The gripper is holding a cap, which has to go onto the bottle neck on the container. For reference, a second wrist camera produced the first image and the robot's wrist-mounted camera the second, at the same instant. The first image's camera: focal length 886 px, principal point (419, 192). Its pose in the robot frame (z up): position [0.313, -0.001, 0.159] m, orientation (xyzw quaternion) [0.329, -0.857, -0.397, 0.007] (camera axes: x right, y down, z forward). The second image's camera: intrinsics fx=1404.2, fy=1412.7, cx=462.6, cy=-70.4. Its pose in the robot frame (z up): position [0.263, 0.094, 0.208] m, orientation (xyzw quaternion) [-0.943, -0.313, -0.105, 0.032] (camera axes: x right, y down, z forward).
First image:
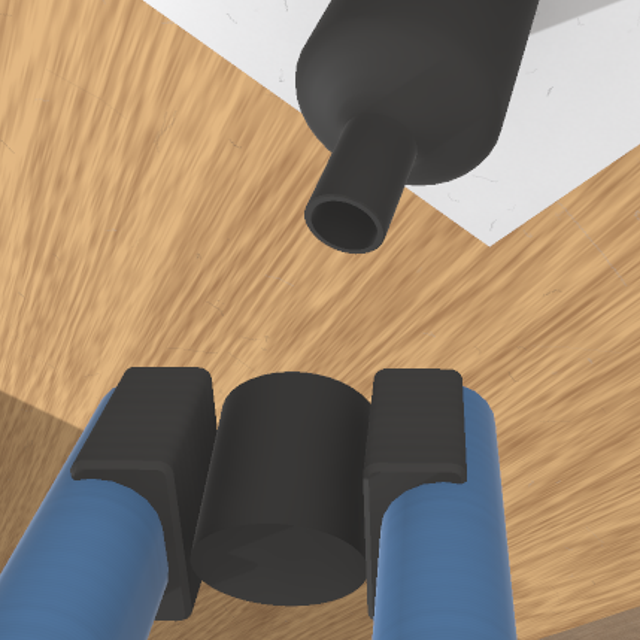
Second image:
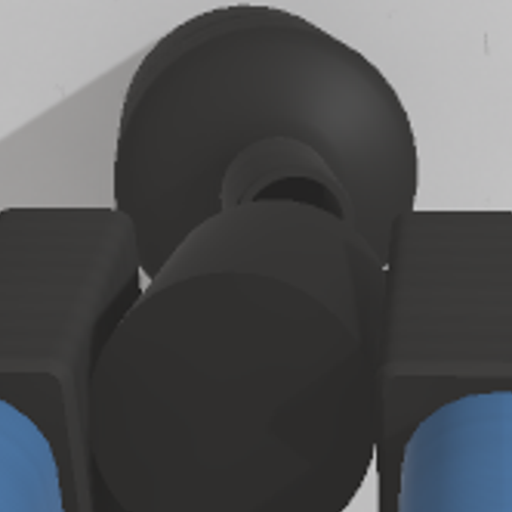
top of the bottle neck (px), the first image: (344, 226)
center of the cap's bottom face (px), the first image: (300, 416)
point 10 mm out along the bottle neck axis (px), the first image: (317, 287)
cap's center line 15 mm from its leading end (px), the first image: (280, 559)
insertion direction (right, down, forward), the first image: [0.25, -0.69, 0.68]
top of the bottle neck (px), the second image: (294, 227)
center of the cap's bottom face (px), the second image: (276, 318)
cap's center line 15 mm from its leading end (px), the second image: (235, 410)
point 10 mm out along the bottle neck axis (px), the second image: (307, 255)
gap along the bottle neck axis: 26.6 mm
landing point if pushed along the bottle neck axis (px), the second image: (247, 231)
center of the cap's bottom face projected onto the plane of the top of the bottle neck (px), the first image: (374, 231)

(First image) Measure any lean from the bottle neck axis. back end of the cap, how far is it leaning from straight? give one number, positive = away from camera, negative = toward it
-7°

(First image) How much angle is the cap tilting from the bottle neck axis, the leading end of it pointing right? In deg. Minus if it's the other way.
-12

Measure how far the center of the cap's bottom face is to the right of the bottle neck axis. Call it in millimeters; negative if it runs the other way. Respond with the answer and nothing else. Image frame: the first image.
3.6

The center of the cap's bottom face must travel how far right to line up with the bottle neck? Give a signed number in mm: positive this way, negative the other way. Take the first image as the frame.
-3.6

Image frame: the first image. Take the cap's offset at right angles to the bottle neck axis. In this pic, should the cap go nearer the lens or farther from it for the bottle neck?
Farther

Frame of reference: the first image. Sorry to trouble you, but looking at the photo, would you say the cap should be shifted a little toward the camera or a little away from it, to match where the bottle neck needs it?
away
